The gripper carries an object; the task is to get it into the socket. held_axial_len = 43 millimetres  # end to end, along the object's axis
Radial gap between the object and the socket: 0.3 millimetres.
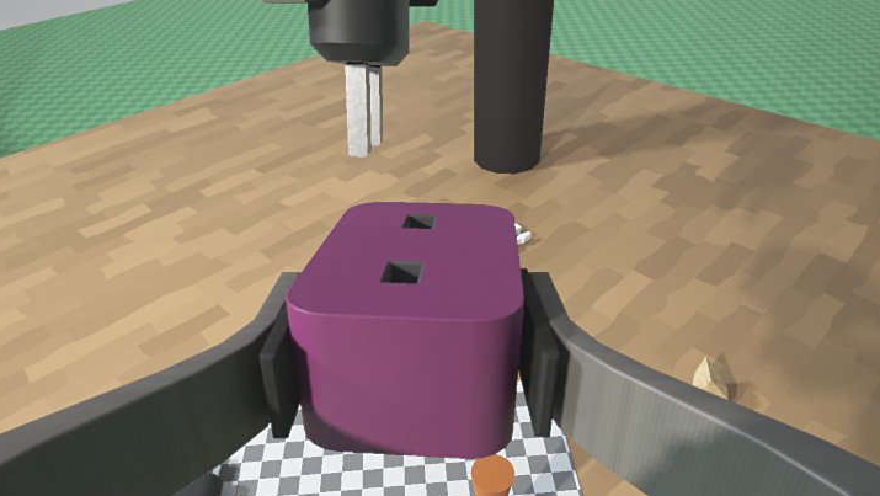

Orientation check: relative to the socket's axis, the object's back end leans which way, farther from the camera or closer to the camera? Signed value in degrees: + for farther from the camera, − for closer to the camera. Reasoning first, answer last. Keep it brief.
If it were straight, the object would be seen about 78° from end-on
It's seen about 84° from end-on
Its back end leans 84 - 78 = 6° farther from the camera, so its tip points closer to the camera
=> 6
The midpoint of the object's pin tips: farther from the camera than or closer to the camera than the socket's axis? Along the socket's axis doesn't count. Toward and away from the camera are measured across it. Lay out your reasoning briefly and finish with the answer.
Tip at [367, 149], socket at [412, 243]
Gap along the axis ≈ 4.3 mm
Pushed straight in, it lands at [368, 168]
Its miss has a component of 73.6 px farther from the camera
Scale that way ≈ 1.46 px/mm
Offset = 73.6 / 1.46 = 50.4 mm
=> farther
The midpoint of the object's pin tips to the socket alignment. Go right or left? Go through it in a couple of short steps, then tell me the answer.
Tip at [367, 149], socket at [412, 243]
Gap along the axis ≈ 4.3 mm
Pushed straight in, it lands at [368, 168]
Its miss has a component of 39.3 px left
Scale that way ≈ 5.09 px/mm
Offset = 39.3 / 5.09 = 7.7 mm
=> right
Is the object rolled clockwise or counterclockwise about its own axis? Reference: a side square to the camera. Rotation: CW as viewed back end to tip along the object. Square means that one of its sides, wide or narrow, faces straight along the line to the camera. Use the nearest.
clockwise
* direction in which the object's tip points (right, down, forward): [-0.02, 0.93, 0.38]
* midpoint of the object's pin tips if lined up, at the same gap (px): [411, 217]
